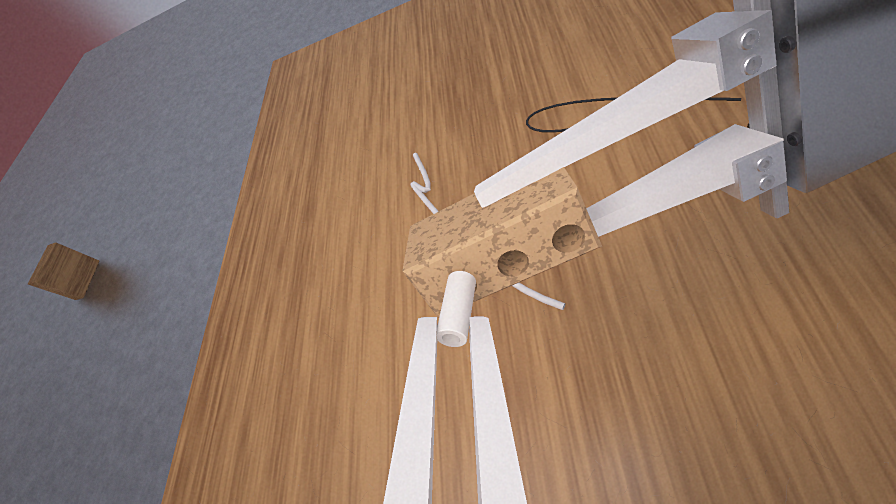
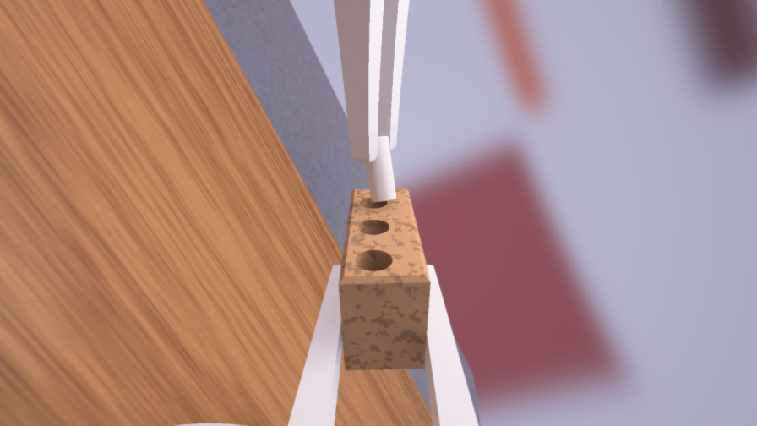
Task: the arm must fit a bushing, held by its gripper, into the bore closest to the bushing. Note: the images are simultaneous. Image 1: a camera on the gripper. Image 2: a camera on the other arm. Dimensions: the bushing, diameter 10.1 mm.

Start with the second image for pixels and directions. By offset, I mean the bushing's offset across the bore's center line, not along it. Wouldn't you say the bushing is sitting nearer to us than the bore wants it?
Yes

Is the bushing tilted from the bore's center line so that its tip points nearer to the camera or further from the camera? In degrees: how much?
nearer, 15 degrees

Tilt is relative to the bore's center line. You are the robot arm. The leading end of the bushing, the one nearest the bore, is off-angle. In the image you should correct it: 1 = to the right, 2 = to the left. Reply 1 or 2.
2
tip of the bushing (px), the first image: [461, 280]
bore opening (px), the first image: [461, 286]
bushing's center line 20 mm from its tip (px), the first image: [453, 327]
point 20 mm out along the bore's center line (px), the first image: [463, 324]
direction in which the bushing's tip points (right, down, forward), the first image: [0.16, -0.72, 0.68]
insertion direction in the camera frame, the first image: [-0.01, -0.53, 0.85]
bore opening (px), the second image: [373, 202]
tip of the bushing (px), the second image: [383, 199]
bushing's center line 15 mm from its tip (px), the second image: [378, 161]
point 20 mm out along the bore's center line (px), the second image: [372, 154]
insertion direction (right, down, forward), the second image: [0.00, 0.90, 0.44]
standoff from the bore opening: 2 mm
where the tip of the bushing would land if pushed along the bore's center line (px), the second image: [383, 204]
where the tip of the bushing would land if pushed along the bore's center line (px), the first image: [461, 276]
